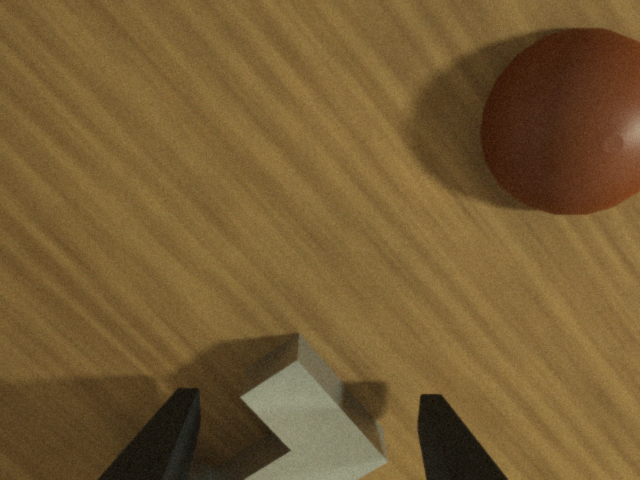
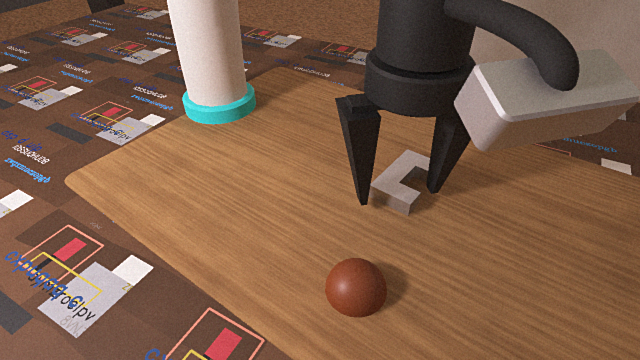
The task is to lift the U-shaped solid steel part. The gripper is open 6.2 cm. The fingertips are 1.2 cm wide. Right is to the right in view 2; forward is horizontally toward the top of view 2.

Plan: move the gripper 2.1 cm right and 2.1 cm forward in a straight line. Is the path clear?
No
